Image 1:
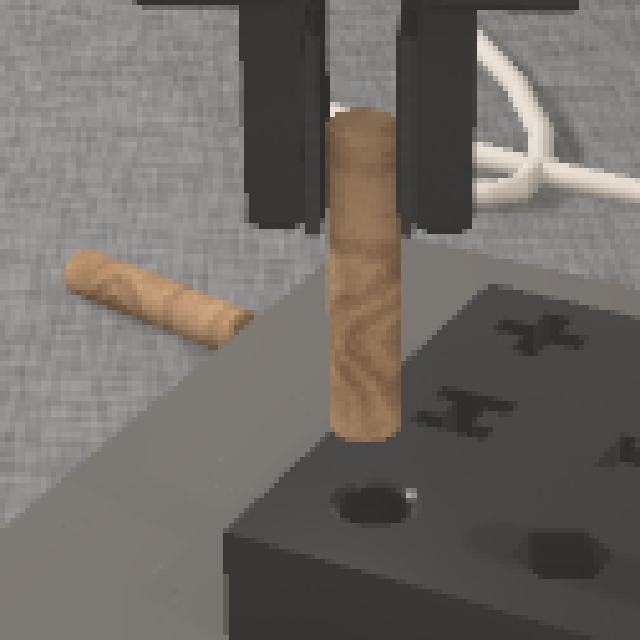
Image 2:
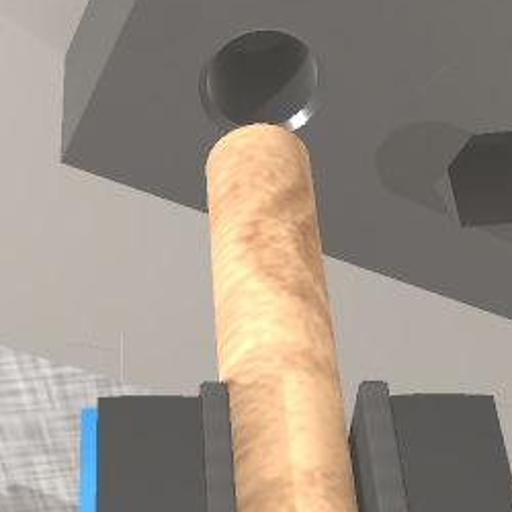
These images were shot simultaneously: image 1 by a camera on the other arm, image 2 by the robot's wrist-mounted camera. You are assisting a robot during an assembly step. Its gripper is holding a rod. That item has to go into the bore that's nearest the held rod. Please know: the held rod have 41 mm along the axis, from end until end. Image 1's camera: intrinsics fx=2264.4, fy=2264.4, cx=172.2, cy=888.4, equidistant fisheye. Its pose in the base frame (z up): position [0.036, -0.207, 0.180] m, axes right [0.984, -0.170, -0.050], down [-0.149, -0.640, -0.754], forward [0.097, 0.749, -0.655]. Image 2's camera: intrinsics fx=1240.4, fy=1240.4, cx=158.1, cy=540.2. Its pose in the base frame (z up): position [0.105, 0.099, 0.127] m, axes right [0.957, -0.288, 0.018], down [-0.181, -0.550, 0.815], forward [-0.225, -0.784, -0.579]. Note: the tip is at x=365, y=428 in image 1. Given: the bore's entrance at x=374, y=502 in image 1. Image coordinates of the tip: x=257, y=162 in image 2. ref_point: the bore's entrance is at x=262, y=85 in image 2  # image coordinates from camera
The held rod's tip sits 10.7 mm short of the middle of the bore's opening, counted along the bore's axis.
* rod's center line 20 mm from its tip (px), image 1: x=364, y=283
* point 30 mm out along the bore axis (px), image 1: x=374, y=289
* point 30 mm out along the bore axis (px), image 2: x=289, y=327
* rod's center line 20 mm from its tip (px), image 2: x=274, y=334
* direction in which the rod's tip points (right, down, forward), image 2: [-0.02, -0.82, 0.58]
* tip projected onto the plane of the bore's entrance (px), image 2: x=249, y=85
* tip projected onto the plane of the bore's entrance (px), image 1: x=365, y=502
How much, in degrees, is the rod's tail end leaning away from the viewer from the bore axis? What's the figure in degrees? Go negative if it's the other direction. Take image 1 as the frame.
0.0
